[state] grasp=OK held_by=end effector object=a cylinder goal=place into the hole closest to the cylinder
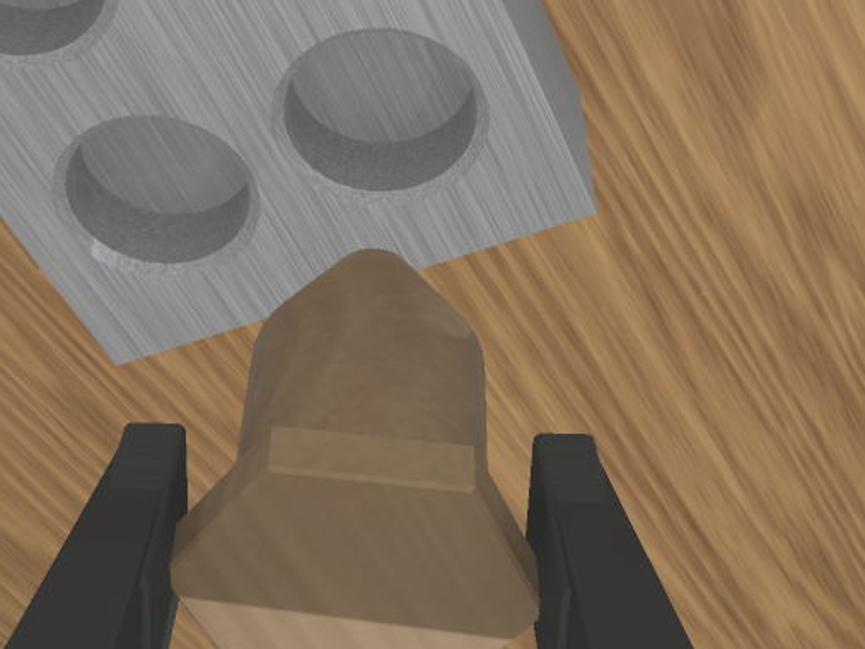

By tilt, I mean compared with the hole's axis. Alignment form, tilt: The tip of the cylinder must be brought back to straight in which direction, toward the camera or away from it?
The tip must be brought back 3° toward the camera.
